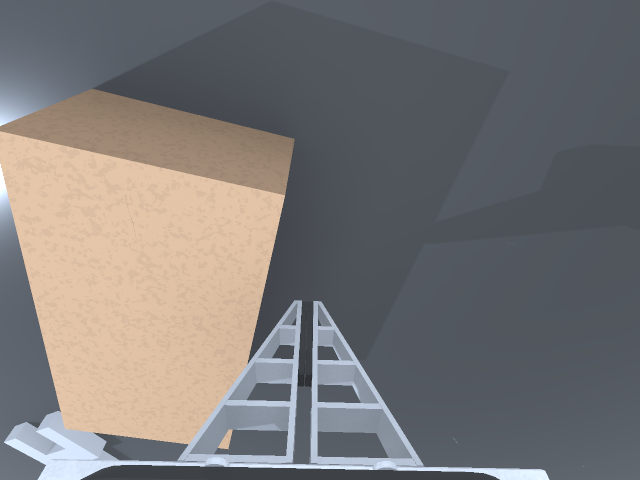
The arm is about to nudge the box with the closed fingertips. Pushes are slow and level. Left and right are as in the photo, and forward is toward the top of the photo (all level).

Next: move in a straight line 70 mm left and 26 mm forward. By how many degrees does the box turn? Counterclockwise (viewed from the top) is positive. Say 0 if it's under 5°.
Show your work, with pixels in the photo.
The push goes from (307, 307) to (92, 250).
In the photo, it goes mostly left.
The center of mass is at (170, 295). Projected to the push's height, it's at (161, 313).
The push's line passes above the center of mass.
Pushing left, above the center of mass, turns it counterclockwise.
Answer: 47
